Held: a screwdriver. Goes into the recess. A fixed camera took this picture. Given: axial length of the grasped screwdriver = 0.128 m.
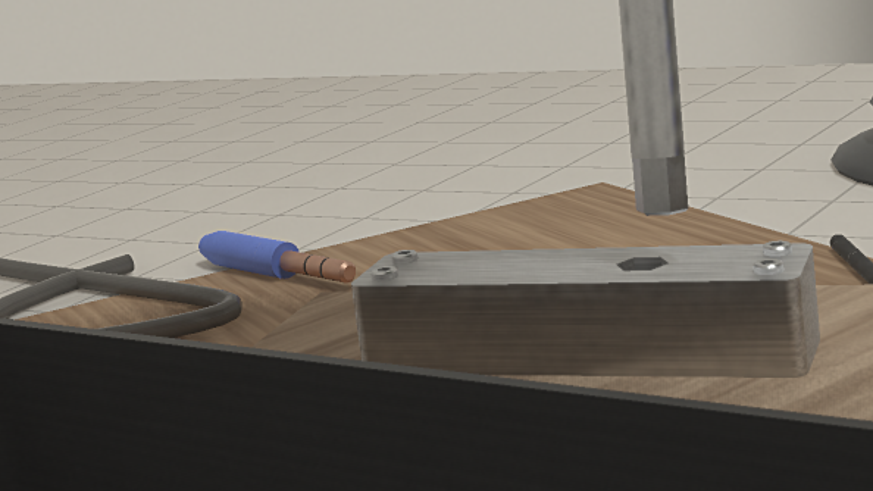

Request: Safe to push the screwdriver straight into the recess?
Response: Not yet. Swing the screwdriver's back end 6° toward the viewer, pivoting on its tip. Shift the screwdriver 4 mm to the left and 1 mm away from the viewer. Then guide it straight in.
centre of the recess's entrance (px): [642, 263]
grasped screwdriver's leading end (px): [662, 212]
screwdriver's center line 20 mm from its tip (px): [653, 97]
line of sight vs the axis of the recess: 74°
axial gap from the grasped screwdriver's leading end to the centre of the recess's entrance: 9 mm
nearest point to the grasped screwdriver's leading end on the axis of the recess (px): [637, 213]
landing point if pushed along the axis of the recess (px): [667, 262]
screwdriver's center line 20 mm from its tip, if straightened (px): [651, 99]
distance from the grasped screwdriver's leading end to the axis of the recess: 4 mm
